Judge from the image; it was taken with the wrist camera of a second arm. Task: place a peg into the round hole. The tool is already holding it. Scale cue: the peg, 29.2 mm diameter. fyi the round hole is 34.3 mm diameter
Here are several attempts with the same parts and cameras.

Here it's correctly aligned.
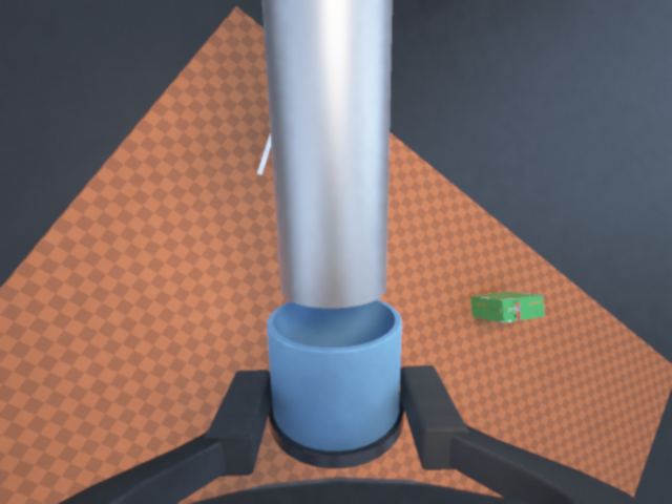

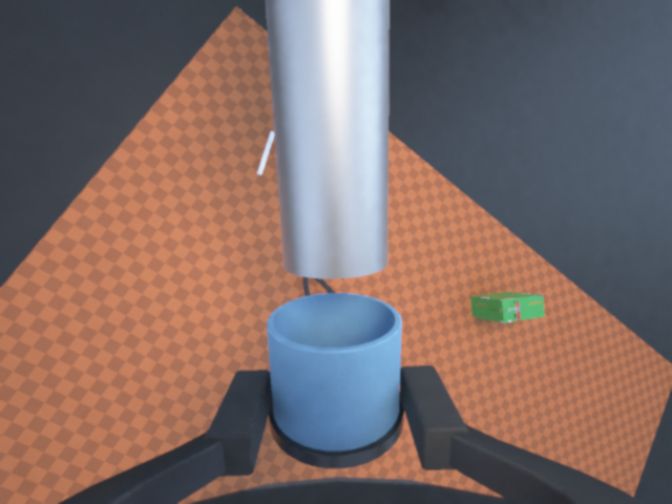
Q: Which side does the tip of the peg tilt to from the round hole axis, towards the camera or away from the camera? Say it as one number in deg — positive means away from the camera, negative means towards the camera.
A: -1
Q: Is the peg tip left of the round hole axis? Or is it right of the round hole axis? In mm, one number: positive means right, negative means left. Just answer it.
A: 0.7
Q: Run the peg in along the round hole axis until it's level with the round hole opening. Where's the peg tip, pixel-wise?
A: (336, 311)
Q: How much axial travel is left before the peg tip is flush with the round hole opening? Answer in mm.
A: 14.9 mm

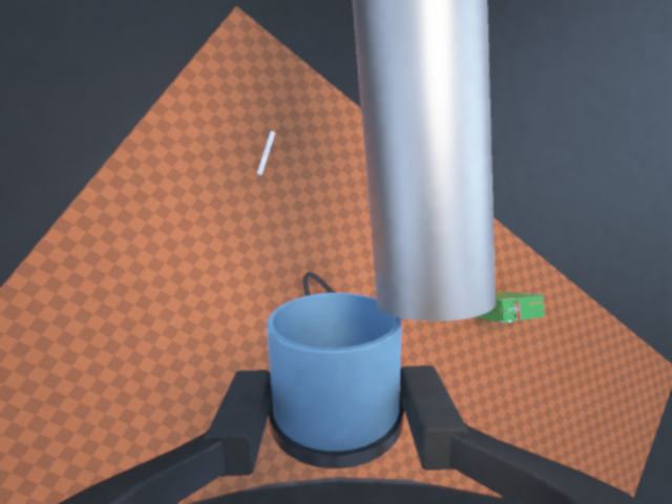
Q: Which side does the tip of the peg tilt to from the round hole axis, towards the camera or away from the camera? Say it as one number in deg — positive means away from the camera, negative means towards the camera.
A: -5
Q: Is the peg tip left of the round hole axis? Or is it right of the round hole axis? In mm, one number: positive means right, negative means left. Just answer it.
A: 26.6
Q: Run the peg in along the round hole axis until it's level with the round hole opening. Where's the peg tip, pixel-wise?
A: (432, 325)
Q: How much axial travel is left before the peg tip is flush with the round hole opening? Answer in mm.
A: 7.0 mm

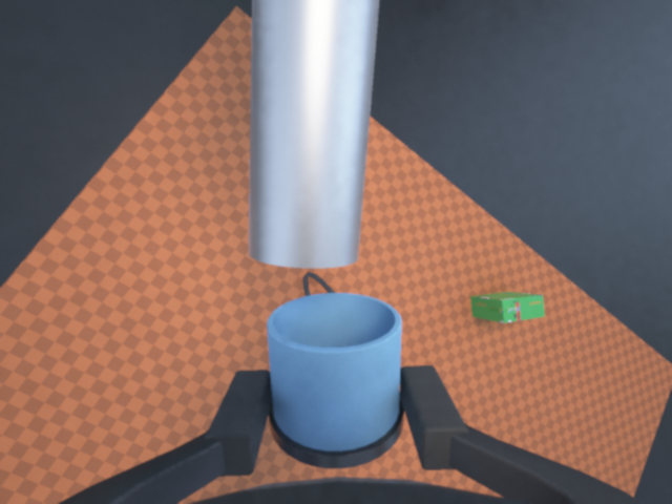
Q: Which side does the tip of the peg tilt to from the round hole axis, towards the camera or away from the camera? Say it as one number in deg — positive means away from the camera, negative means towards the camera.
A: -2
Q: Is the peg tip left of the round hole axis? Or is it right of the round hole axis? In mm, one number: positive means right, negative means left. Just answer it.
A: -7.7
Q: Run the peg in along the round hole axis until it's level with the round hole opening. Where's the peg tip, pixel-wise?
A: (306, 317)
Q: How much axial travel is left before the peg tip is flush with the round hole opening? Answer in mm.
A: 18.4 mm

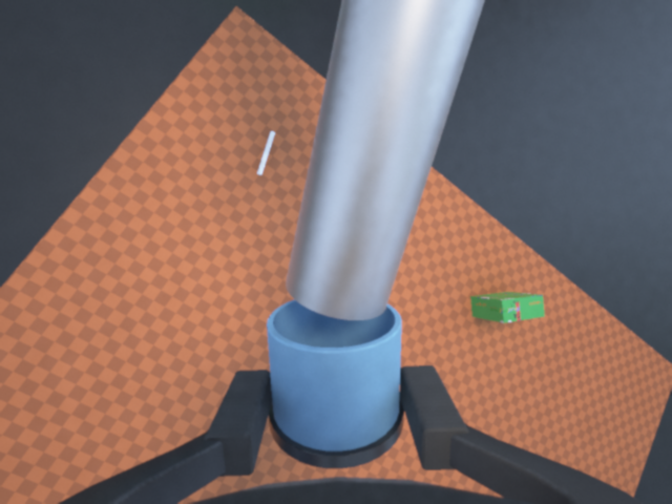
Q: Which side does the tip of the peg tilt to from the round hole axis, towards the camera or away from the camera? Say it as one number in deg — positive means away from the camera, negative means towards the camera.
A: 6
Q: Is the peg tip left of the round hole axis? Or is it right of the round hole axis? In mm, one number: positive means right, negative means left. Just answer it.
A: 0.8
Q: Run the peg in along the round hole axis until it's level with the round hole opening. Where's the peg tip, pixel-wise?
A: (336, 313)
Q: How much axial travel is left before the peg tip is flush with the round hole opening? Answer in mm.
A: 6.8 mm

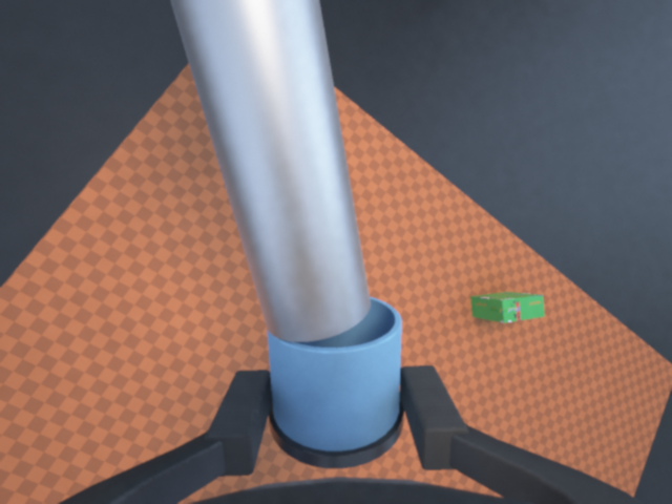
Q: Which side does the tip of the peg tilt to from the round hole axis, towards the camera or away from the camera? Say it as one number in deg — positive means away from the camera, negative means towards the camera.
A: 5
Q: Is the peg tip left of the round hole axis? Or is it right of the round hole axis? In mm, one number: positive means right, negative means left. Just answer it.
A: -4.4
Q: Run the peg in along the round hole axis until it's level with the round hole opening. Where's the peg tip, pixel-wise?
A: (318, 319)
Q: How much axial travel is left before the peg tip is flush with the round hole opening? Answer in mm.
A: 2.9 mm

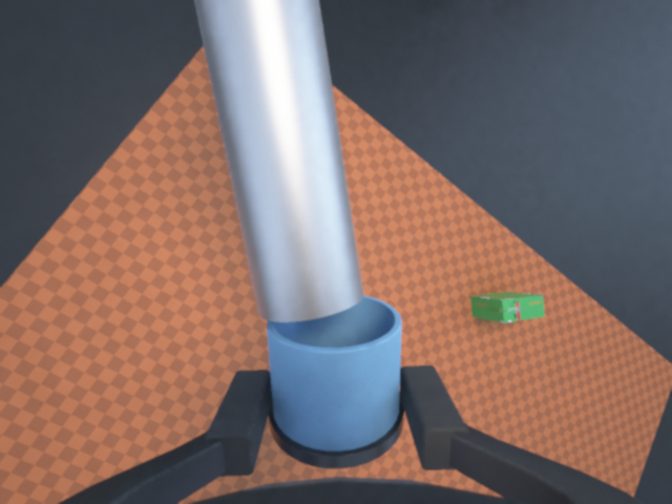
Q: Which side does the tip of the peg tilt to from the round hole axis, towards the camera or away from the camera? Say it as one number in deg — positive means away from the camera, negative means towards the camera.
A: -6
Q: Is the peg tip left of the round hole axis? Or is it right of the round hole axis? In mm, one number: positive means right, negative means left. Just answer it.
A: -6.2
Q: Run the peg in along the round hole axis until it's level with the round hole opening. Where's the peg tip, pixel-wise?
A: (312, 319)
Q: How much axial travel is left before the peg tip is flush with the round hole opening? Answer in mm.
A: 5.3 mm

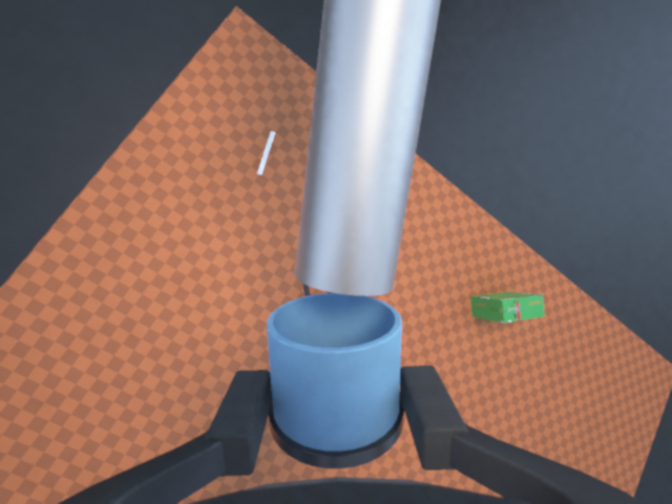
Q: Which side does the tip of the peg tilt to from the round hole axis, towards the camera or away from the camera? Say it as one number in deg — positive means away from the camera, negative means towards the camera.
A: -4
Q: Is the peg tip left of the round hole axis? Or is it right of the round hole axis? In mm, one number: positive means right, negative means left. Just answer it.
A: 3.0
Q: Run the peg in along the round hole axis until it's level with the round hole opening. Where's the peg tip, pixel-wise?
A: (344, 307)
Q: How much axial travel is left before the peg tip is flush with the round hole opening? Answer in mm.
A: 8.9 mm
